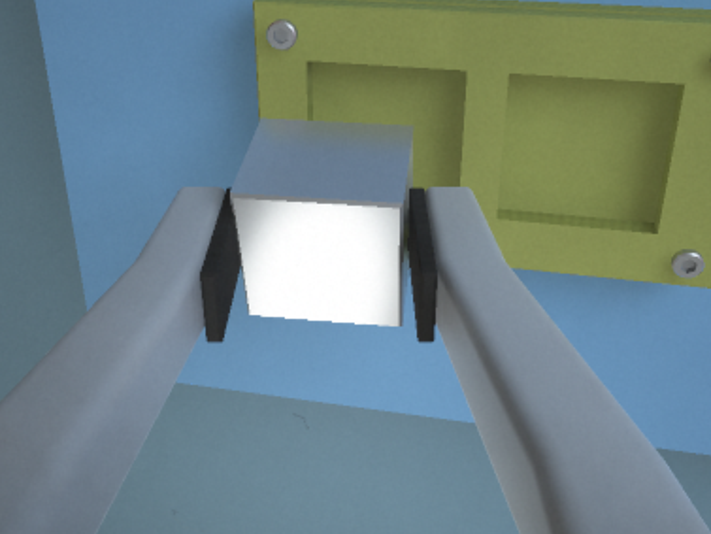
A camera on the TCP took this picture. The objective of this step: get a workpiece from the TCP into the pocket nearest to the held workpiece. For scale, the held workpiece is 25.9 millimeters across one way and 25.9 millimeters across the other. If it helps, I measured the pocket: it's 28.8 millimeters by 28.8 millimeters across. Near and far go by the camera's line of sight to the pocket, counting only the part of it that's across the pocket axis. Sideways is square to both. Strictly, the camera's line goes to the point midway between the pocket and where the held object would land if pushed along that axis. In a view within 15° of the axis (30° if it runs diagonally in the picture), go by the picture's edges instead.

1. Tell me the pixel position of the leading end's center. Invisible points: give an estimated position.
(340, 181)

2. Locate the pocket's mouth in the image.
(383, 140)

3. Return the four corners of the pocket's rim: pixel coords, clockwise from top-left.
(306, 60), (467, 70), (458, 215), (309, 201)

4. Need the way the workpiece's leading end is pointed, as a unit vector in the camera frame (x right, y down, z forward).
[0.13, -0.56, 0.82]

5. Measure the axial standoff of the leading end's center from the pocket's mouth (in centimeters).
0.89 cm

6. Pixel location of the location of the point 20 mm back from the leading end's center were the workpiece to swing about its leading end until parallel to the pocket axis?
(313, 239)

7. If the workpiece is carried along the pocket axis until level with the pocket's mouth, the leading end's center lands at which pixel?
(349, 159)

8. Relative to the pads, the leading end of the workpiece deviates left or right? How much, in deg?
right, 7 degrees

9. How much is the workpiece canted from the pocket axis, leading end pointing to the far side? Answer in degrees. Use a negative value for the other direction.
-9

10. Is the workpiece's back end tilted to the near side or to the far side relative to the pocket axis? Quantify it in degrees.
far side, 9 degrees

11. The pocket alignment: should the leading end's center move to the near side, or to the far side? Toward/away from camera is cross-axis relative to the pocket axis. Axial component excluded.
near side

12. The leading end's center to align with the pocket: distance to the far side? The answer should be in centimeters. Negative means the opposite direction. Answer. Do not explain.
-0.65

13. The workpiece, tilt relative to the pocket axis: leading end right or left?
left
